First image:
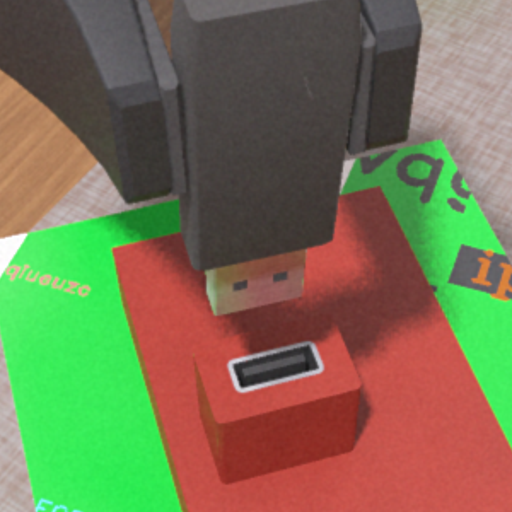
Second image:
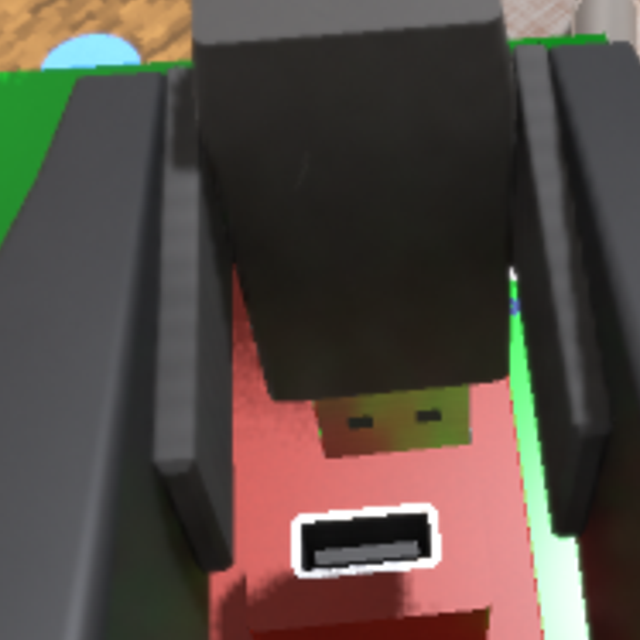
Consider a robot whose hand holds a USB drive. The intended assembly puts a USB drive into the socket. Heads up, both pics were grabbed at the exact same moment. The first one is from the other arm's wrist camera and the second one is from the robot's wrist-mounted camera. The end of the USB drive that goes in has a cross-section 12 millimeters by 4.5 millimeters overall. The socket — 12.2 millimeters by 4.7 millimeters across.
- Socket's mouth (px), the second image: [366, 540]

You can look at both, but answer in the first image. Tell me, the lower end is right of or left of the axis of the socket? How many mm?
Left, 2.8 mm

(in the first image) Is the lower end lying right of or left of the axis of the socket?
Left
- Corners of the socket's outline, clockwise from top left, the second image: [299, 522], [429, 510], [433, 559], [301, 572]

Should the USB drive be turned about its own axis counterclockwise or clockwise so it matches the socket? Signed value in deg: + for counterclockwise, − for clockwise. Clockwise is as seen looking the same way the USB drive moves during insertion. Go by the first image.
0

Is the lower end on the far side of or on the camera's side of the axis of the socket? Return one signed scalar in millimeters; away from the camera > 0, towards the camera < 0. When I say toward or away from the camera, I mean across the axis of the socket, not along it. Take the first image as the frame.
-2.6
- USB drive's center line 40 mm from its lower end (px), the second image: [358, 100]
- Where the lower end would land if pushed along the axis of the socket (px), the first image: [256, 381]
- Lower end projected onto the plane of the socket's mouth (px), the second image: [401, 519]

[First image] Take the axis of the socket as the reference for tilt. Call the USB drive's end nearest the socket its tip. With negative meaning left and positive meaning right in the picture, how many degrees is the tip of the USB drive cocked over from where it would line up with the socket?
-2°
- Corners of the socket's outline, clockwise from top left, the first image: [231, 364], [309, 344], [319, 369], [240, 389]
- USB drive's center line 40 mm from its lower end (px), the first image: [264, 58]

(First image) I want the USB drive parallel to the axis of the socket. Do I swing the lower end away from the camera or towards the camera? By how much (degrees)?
Towards, 3°
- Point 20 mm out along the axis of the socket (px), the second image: [355, 453]
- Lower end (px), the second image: [396, 428]
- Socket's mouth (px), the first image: [275, 366]
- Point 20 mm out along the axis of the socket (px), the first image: [275, 279]
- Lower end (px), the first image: [254, 293]

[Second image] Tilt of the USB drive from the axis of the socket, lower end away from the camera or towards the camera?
Towards

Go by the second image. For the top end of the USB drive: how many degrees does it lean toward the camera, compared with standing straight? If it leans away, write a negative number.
-4°
